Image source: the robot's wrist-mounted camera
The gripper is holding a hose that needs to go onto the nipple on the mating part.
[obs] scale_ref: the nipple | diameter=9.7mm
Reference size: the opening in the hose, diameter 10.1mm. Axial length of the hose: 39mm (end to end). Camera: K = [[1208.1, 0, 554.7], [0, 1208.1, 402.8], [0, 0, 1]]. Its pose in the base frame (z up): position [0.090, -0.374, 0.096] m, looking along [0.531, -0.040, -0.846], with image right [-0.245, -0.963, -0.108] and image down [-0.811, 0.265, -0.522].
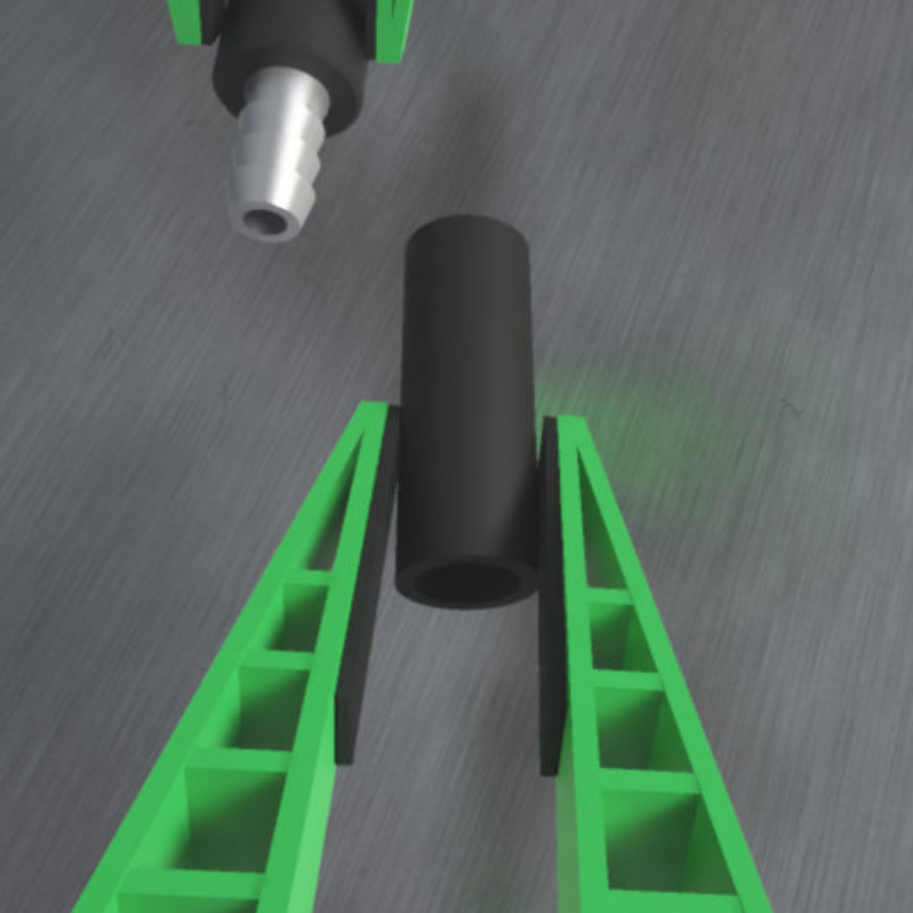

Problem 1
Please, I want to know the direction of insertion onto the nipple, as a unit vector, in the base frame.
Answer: [0.96, -0.29, 0.07]
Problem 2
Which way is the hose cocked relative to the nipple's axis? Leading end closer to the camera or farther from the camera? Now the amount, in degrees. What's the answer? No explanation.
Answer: 4° farther
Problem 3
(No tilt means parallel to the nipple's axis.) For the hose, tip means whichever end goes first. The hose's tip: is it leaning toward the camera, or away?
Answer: away
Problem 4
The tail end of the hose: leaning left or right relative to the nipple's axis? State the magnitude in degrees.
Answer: 3° right
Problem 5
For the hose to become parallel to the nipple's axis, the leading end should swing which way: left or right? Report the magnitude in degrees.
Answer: 3° right
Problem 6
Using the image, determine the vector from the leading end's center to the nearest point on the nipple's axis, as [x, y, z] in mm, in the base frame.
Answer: [6.0, 21.0, 4.0]
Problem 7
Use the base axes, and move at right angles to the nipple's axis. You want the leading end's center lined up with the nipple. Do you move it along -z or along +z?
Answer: +z
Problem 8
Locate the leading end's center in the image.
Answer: (467, 252)
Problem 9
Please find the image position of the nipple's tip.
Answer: (265, 222)
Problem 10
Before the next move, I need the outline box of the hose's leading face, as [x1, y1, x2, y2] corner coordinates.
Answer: [405, 212, 529, 288]
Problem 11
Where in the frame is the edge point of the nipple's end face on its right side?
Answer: (300, 227)
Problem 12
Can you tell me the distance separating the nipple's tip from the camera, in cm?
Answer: 13.7 cm
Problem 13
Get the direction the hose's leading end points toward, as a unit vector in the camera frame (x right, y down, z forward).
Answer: [-0.04, -0.86, 0.50]
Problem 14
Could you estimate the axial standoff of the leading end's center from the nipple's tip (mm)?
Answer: 2.1
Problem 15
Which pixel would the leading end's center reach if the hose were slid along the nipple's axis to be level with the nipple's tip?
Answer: (468, 236)
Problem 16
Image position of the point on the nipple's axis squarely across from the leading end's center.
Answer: (262, 238)
